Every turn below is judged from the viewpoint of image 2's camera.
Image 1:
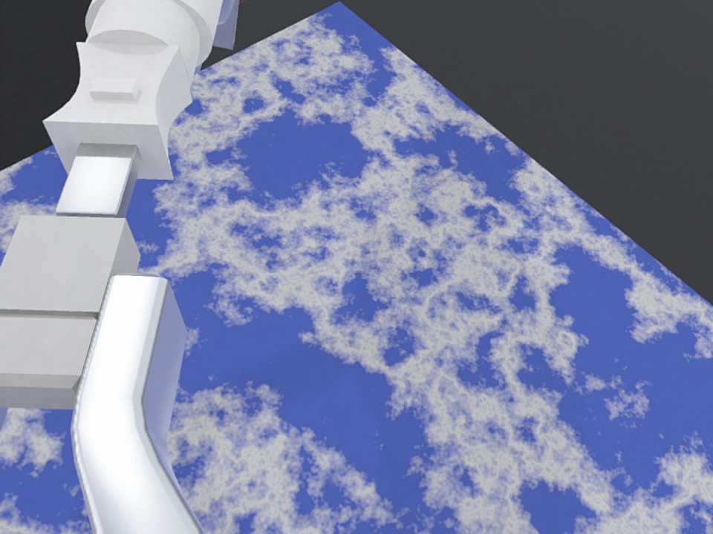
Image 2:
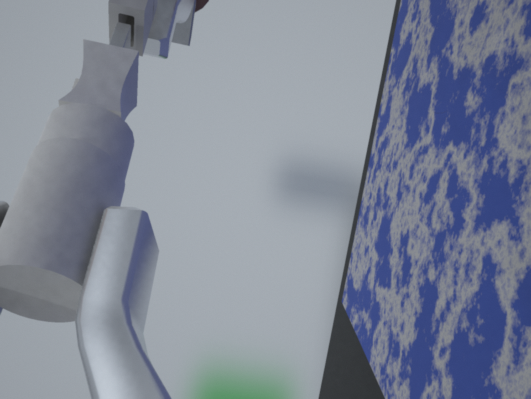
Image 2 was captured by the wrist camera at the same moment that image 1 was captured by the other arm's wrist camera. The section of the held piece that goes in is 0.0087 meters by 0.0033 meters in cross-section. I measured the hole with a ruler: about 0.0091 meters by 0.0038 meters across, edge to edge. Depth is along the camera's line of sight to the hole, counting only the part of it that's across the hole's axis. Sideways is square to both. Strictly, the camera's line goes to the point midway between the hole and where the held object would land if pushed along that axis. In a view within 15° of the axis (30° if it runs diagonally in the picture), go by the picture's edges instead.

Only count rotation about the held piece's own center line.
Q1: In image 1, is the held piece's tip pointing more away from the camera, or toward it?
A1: Toward
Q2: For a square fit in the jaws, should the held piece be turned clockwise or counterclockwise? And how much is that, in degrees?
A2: 12° counterclockwise
